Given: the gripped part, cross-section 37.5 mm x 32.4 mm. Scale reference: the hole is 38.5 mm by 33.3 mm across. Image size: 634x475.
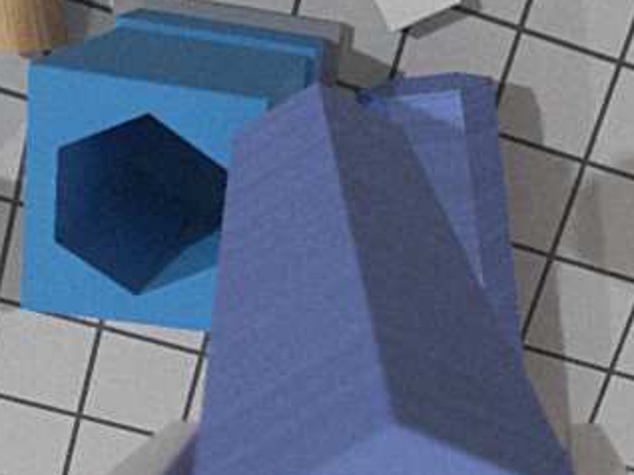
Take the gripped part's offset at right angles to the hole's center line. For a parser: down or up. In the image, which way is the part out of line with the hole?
up
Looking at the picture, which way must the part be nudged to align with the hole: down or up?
Down
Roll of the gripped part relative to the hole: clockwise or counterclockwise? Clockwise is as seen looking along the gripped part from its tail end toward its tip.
Counterclockwise
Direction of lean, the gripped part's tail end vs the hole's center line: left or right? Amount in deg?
8° right
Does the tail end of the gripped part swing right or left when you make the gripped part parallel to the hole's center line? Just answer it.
Left
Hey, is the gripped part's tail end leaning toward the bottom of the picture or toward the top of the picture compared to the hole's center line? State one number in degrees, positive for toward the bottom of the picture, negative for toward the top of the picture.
2
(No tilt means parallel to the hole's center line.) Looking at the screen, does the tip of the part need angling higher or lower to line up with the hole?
Lower
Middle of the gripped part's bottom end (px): (321, 176)
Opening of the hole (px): (142, 206)
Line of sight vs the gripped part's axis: 16°
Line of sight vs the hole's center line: 21°
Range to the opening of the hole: 23.3 cm
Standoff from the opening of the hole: 3.7 mm
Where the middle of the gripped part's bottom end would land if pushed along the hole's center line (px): (323, 171)
